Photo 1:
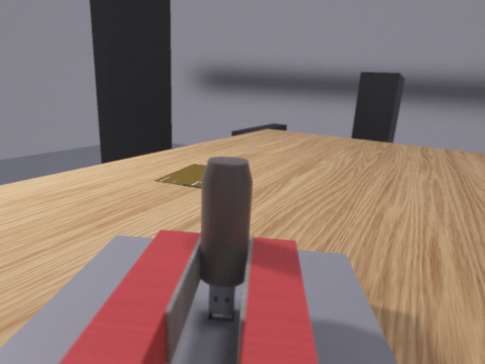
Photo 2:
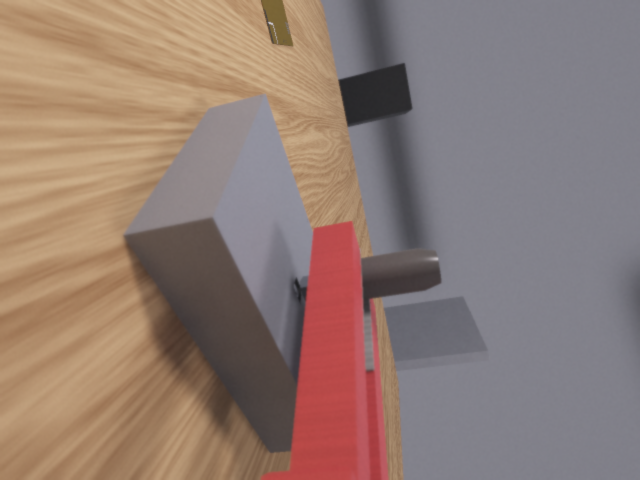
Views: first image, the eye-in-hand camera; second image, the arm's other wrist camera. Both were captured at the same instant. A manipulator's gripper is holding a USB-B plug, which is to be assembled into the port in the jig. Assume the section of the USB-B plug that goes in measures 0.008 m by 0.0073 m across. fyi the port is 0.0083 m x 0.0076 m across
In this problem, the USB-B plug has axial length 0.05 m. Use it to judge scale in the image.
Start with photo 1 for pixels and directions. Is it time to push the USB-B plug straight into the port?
Yes. It's lined up and straight, so slide it straight in.
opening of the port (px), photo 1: (222,313)
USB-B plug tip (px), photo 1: (222,307)
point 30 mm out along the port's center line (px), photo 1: (225,229)
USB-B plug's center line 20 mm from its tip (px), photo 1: (224,253)
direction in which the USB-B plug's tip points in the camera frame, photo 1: [-0.05, 0.96, 0.28]
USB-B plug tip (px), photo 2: (303,288)
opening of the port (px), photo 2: (297,289)
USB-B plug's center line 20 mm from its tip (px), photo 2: (355,280)
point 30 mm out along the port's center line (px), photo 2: (377,276)
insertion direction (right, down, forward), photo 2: [-0.97, 0.18, 0.19]
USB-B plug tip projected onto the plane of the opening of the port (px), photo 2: (297,289)
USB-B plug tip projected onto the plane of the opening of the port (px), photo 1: (222,313)
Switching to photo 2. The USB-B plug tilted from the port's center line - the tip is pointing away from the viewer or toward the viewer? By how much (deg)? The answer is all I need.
0°
